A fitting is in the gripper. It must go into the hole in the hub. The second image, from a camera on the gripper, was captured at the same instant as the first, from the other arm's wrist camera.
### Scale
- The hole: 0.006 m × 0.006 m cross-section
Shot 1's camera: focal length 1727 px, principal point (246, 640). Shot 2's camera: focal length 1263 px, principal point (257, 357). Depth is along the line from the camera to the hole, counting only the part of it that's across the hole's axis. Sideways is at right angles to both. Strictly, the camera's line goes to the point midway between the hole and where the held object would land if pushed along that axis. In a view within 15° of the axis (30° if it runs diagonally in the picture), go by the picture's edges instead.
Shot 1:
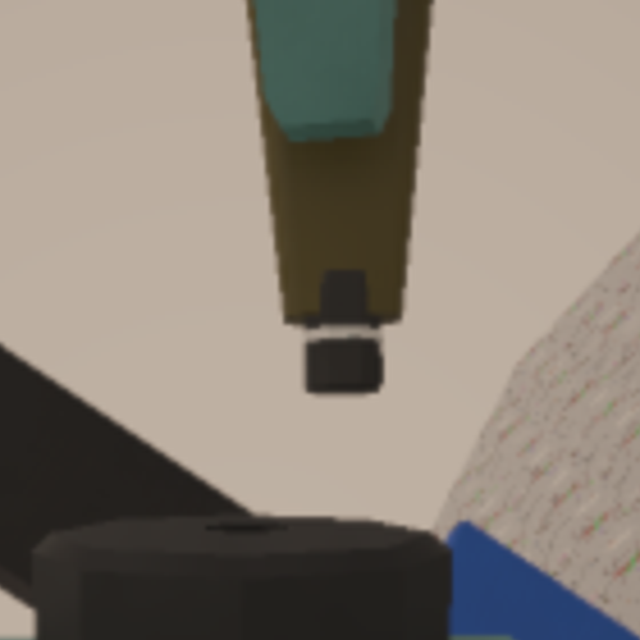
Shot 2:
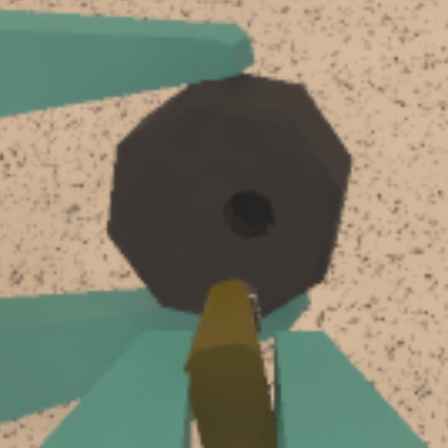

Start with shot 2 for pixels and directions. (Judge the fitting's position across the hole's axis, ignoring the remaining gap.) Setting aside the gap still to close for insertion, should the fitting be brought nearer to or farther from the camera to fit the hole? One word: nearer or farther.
nearer
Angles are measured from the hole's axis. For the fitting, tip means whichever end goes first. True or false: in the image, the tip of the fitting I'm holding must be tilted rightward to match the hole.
True
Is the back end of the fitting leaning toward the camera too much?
Yes
